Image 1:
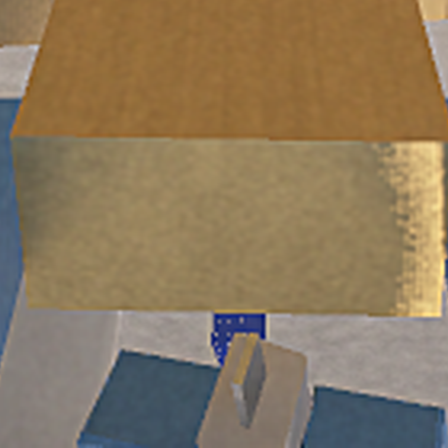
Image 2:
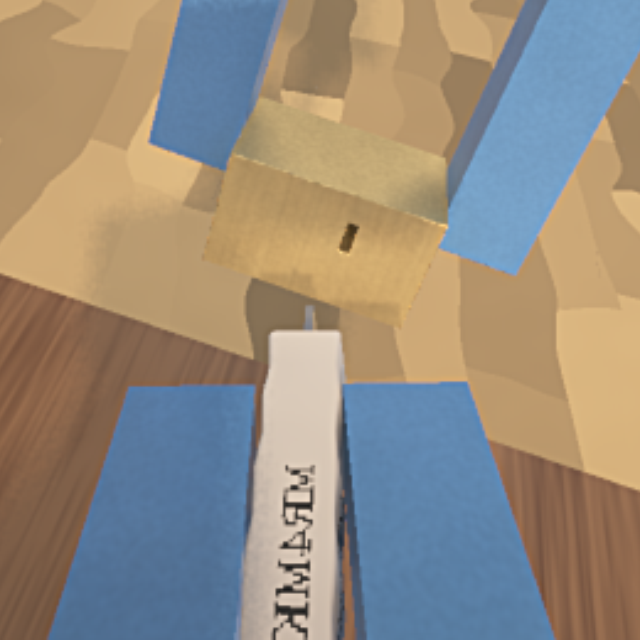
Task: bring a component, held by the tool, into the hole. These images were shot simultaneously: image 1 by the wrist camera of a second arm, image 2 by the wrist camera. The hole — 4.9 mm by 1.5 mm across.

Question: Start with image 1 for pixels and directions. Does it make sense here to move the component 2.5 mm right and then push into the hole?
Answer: No. Tilt the component's back end 8° left and 3° closer to the camera, pivoting on its tip. Twist it 21° clockwise, as seen from its back end. Then make that move, and push it straight in.
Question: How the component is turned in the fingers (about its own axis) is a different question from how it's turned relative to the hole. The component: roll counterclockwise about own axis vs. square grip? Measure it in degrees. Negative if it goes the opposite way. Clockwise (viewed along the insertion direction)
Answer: 6
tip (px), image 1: (245, 358)
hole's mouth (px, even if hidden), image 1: (278, 224)
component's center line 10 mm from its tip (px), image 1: (260, 432)
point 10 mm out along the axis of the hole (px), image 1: (276, 315)
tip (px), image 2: (311, 318)
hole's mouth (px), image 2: (348, 238)
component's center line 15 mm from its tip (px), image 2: (303, 455)
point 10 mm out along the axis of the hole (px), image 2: (338, 294)
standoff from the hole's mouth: 14.9 mm
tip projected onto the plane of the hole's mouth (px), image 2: (330, 231)
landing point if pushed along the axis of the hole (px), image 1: (246, 225)
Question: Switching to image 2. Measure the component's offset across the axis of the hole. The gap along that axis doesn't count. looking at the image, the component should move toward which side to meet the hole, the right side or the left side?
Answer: the right side
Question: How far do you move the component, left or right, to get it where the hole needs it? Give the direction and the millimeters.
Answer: 2.5 mm right
